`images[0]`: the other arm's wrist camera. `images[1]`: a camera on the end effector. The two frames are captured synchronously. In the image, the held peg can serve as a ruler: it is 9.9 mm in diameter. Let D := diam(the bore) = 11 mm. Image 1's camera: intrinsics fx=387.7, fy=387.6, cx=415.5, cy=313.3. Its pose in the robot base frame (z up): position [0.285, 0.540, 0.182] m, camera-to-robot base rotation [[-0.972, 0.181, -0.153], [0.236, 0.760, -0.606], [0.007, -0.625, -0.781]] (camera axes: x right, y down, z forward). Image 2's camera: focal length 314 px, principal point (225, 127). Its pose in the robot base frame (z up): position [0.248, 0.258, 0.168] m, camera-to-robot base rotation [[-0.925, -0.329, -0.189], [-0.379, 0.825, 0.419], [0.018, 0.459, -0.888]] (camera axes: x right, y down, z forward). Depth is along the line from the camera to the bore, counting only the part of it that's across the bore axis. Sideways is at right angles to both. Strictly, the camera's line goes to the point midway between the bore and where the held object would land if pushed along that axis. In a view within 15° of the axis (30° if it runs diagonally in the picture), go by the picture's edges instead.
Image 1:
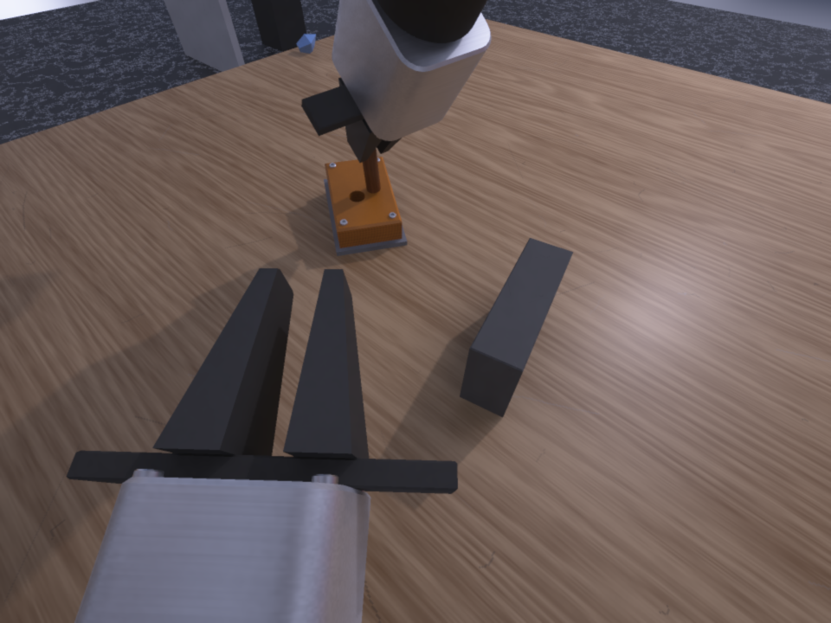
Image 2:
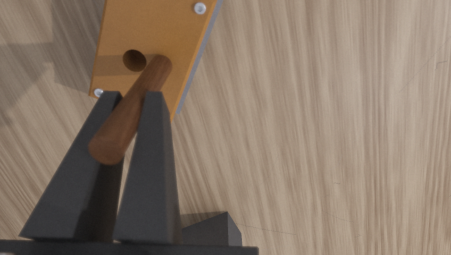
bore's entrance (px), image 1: (357, 196)
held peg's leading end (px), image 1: (373, 188)
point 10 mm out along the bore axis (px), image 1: (355, 184)
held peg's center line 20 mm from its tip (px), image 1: (370, 164)
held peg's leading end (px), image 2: (161, 65)
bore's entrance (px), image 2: (134, 60)
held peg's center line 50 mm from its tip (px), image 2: (122, 124)
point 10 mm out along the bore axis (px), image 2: (128, 70)
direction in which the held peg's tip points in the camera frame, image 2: [0.08, -0.55, 0.83]
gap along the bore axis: 1.7 mm
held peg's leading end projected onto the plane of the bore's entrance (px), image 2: (162, 63)
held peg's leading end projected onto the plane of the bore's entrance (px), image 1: (373, 190)

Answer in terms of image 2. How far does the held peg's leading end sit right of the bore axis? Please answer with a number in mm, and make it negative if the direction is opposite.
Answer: 11.2

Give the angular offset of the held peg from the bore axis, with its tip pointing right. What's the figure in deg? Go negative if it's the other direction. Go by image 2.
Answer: 3.0

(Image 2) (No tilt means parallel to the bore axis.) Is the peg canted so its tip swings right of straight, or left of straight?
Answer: Right
